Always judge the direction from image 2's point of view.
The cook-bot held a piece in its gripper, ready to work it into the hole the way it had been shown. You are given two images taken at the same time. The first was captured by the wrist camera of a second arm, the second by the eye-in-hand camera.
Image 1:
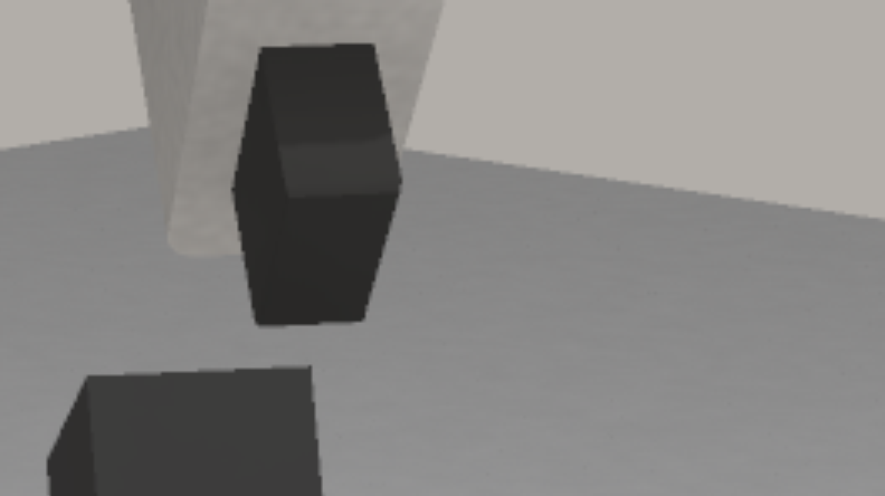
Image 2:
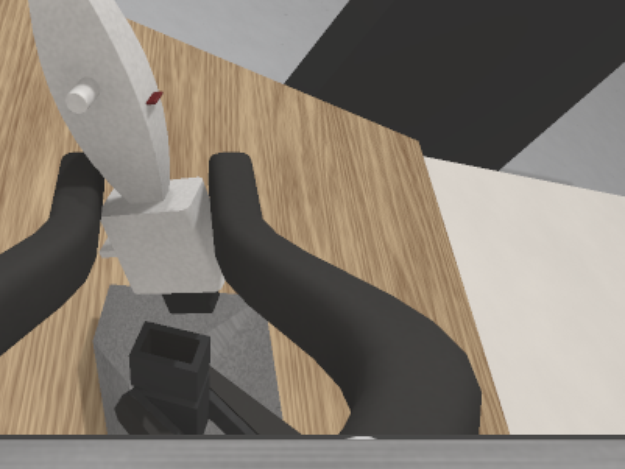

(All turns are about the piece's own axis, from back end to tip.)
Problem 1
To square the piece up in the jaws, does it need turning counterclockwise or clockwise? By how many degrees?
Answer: 21° counterclockwise
